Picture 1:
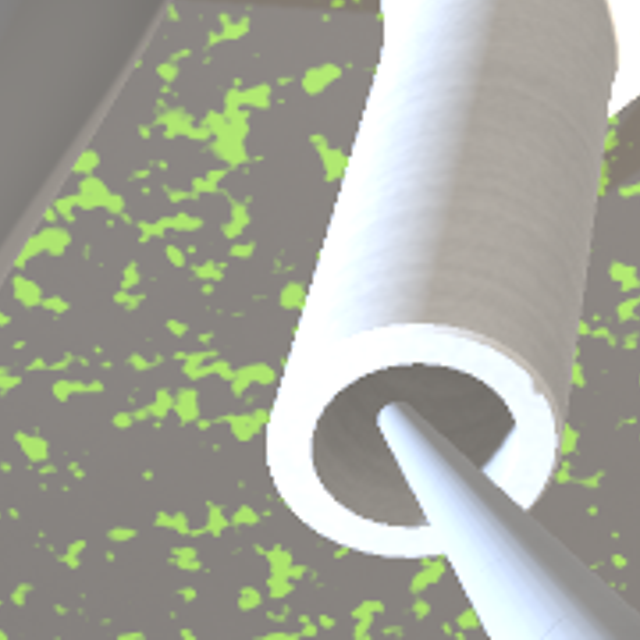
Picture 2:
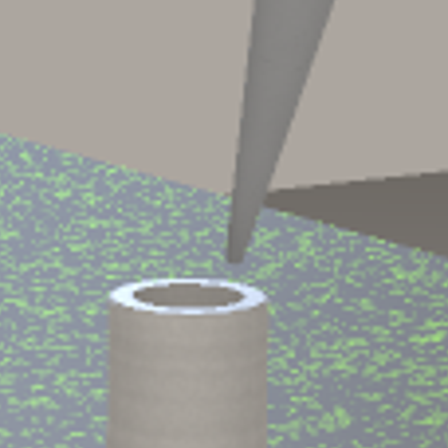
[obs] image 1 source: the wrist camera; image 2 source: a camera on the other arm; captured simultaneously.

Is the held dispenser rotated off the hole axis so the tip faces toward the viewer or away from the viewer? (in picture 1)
Away

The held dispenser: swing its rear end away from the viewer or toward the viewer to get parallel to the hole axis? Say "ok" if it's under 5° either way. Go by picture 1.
Away

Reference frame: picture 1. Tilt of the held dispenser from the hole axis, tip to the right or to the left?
Left

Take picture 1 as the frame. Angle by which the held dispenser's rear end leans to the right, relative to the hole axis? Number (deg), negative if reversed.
26

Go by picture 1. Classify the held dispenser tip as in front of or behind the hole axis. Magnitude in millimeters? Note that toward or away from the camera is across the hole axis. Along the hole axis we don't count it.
5.2 mm in front

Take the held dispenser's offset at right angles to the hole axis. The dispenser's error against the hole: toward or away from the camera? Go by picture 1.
Toward

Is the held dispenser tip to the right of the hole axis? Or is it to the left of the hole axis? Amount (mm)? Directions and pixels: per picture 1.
1.7 mm left

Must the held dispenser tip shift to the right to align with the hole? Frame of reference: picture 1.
Yes

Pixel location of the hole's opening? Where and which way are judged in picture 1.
(415, 446)

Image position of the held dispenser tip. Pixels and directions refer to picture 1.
(394, 416)

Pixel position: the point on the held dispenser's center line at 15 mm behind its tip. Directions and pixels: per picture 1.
(484, 532)

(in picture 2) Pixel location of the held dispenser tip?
(233, 258)

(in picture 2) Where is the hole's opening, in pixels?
(188, 295)

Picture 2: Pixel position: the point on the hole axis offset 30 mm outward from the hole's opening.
(191, 36)

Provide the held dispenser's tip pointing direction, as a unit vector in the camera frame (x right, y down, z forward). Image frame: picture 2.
[-0.16, 0.80, 0.58]

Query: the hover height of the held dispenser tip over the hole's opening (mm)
4.1

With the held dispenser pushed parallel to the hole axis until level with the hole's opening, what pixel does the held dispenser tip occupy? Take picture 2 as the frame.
(233, 293)

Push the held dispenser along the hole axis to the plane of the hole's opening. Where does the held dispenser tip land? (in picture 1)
(403, 377)

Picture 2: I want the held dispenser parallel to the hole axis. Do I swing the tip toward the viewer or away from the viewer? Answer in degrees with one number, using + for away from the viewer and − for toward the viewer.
-26

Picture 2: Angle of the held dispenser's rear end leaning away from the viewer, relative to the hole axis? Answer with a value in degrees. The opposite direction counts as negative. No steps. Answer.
-26
